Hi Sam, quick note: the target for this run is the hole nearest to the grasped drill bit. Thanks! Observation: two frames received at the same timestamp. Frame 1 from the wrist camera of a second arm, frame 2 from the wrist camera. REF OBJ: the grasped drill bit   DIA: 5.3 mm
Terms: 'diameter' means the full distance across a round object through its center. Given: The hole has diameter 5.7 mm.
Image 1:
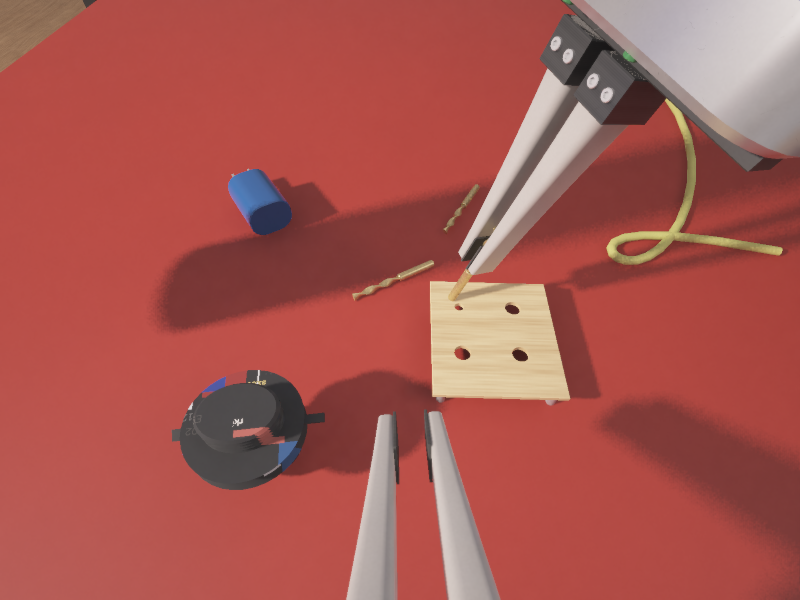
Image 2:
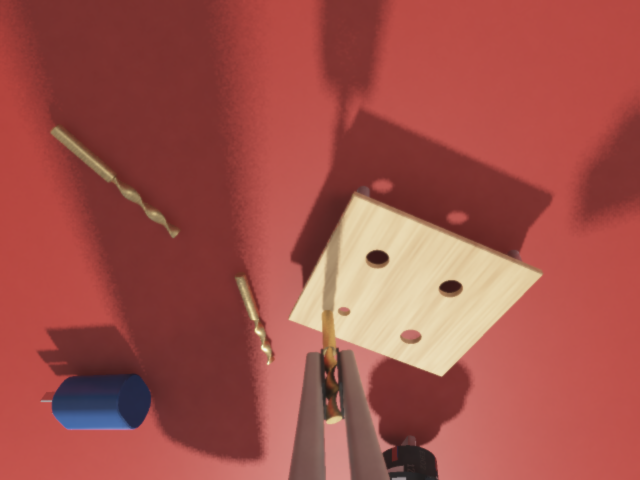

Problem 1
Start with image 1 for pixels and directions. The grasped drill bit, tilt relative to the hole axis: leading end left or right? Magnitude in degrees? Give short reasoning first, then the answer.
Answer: Leading end at (451, 298)
20 mm back along its center line: (464, 278)
If it were straight, that would be at (454, 276)
The difference has a component of 9.8 px right
At about 1.72 px/mm, that's 9.8 / 1.72 = 5.7 mm
Its tail end leans asin(5.7 / 20) = 17° that way, so its leading end points left
Answer: left, 17°
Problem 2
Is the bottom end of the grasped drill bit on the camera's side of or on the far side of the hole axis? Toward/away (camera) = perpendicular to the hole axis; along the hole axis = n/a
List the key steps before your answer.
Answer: Image 1: leading end at (451, 298), hole at (459, 306)
Image 2: leading end at (327, 314), hole at (344, 311)
Let g be the gap along the axis, d the offset away from image 1's camera, and s the offset to the right in image 1
s ≈ -5.6 mm
In image 1 it looks 4.3 mm out along the axis: 0.62 g + 0.78 d + 0.01 s = 4.3
In image 2 it looks 2.1 mm out along the axis: 0.71 g - 0.35 d - 0.61 s = 2.1
Solving: g = 0.6 mm, d = 5.1 mm
Answer: far side
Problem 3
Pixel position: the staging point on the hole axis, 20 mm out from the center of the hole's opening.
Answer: (463, 285)
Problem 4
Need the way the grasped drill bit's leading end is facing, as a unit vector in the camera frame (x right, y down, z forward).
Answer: [-0.29, 0.56, 0.77]
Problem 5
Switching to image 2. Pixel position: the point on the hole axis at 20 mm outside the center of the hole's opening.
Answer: (340, 346)
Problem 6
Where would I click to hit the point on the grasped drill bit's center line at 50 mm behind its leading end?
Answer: (332, 392)
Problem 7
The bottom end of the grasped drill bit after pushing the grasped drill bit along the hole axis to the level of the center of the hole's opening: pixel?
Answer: (327, 313)
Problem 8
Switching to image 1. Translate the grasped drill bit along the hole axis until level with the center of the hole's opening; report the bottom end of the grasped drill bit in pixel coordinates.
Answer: (451, 298)
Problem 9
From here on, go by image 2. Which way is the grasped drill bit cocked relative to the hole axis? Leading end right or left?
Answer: left
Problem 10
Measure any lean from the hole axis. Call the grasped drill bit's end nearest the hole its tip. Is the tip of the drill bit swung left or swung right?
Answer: It's swung left.
